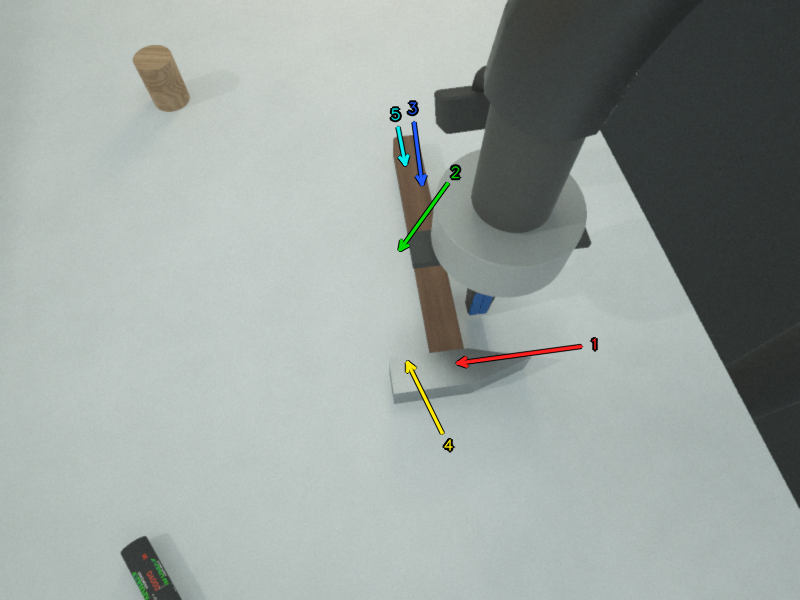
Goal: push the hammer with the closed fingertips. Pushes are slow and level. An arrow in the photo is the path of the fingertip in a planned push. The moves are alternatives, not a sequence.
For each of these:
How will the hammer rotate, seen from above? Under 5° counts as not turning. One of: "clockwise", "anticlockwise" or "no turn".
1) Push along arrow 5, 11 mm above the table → no turn
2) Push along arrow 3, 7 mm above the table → no turn
